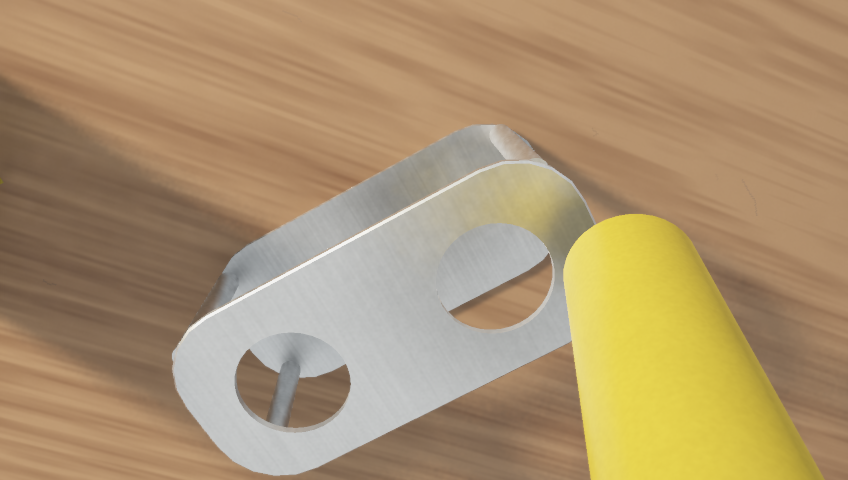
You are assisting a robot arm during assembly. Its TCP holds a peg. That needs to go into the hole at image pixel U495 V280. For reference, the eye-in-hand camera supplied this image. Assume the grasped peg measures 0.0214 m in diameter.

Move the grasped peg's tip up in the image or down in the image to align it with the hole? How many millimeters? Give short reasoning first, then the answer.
Tip at (628, 268), hole at (495, 280)
Gap along the axis ≈ 9.7 mm
Pushed straight in, it lands at (609, 248)
Its miss has a component of 29.2 px up in the image
Scale that way ≈ 5.18 px/mm
Offset = 29.2 / 5.18 = 5.6 mm
Answer: 5.6 mm down

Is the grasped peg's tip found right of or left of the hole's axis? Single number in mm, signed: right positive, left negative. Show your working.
Tip at (628, 268), hole at (495, 280)
Gap along the axis ≈ 9.7 mm
Pushed straight in, it lands at (609, 248)
Its miss has a component of 111.7 px right
Scale that way ≈ 5.48 px/mm
Offset = 111.7 / 5.48 = 20.4 mm
Answer: 20.4

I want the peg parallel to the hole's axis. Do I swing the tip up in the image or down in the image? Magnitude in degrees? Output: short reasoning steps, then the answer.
Tip at (628, 268)
30 mm back along its center line: (665, 381)
If it were straight, that would be at (715, 359)
The difference has a component of 23.8 px down in the image
At about 7.18 px/mm, that's 23.8 / 7.18 = 3.3 mm
Its rear end leans asin(3.3 / 30) = 6° that way, so its tip points up in the image
Answer: 6° down

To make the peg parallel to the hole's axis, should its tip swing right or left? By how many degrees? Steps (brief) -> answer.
Tip at (628, 268)
30 mm back along its center line: (665, 381)
If it were straight, that would be at (715, 359)
The difference has a component of 43.3 px left
At about 7.9 px/mm, that's 43.3 / 7.9 = 5.5 mm
Its rear end leans asin(5.5 / 30) = 11° that way, so its tip points right
Answer: 11° left

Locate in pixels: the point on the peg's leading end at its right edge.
(682, 271)

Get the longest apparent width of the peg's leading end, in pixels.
109

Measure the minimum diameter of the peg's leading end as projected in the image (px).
91

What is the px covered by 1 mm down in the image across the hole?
5.1

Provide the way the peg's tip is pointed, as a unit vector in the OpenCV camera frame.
[0.12, -0.43, 0.89]

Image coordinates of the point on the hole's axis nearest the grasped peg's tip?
(505, 302)
